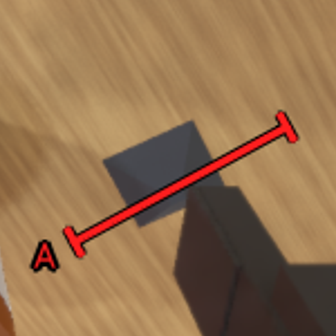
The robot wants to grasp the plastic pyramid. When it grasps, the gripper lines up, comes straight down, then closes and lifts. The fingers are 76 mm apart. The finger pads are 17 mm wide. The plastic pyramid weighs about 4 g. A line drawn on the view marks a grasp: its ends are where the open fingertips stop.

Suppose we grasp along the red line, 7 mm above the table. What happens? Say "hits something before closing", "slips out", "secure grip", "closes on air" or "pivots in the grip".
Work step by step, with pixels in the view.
Open fingertips: (74, 242) and (286, 127)
Way in: clear.
The fingers overlap it by 4 mm from their tips.
They meet a corner or a slope.
That's too steep for friction to hold.
Answer: slips out
